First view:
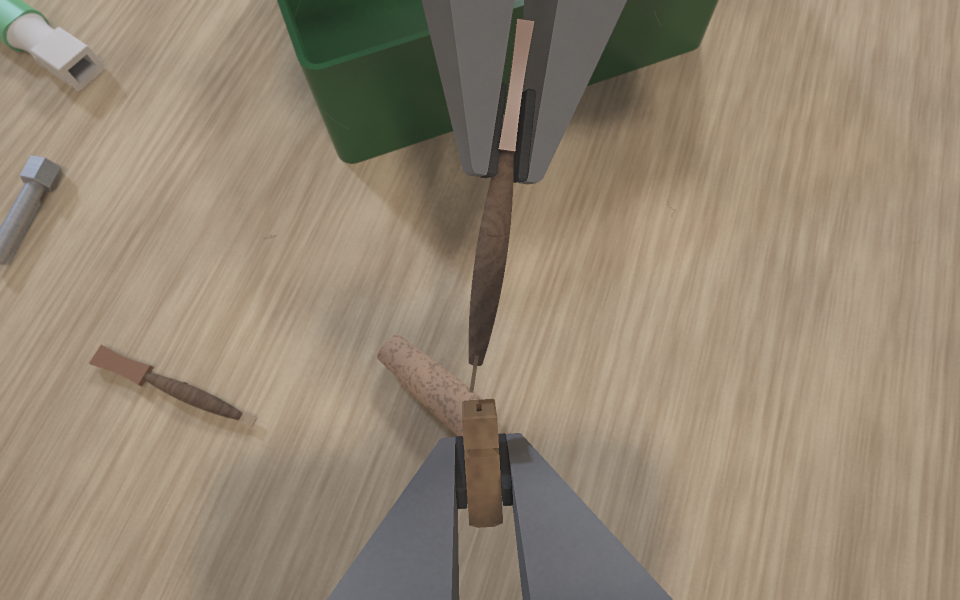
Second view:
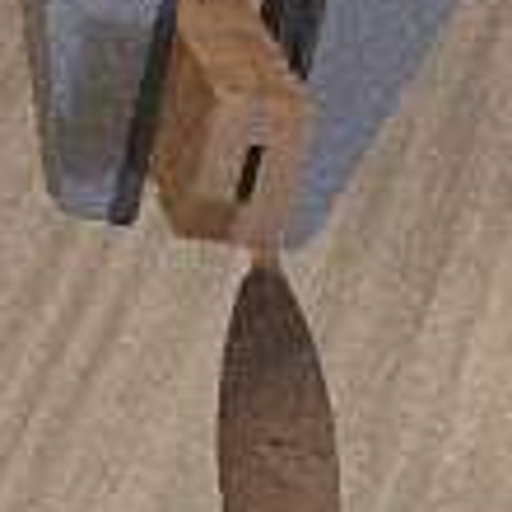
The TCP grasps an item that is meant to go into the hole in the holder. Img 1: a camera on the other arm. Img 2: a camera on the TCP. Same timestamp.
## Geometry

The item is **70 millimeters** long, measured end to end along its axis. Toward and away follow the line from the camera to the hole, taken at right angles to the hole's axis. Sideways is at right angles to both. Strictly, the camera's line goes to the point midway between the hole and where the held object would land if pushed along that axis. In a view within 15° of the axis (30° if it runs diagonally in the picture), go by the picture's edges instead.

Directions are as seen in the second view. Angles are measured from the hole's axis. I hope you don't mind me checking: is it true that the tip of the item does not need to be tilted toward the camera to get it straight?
No
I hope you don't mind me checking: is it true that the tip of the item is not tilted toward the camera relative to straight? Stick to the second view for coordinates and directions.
Yes
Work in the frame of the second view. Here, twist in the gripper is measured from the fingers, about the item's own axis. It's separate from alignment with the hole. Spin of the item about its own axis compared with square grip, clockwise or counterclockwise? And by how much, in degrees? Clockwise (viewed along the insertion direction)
Clockwise, 21 degrees
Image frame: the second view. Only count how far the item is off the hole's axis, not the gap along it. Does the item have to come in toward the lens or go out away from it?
in
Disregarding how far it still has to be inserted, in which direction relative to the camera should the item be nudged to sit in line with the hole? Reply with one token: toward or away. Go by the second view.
toward
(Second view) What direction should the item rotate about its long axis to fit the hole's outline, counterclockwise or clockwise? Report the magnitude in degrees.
Counterclockwise, 3 degrees
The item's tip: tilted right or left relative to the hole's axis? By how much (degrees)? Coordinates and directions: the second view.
Right, 9 degrees
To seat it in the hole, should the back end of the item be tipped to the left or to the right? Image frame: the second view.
right
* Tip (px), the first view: [471, 389]
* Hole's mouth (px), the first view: [478, 407]
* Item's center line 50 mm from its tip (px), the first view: [508, 136]
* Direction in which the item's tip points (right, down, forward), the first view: [-0.14, 0.97, 0.17]
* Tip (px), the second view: [261, 252]
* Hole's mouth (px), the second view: [248, 175]
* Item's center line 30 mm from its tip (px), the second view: [279, 485]
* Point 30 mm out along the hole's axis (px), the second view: [379, 405]
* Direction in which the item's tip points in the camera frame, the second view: [-0.03, -0.31, 0.95]
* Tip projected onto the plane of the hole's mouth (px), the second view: [252, 236]
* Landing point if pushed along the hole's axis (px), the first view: [472, 401]
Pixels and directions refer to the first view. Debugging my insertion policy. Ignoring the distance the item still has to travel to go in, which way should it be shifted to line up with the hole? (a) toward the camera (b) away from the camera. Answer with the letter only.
a
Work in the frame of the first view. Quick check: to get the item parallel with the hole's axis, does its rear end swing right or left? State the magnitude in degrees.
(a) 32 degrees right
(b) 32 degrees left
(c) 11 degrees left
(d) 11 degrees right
c
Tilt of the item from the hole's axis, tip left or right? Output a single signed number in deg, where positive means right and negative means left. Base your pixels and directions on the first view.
-11
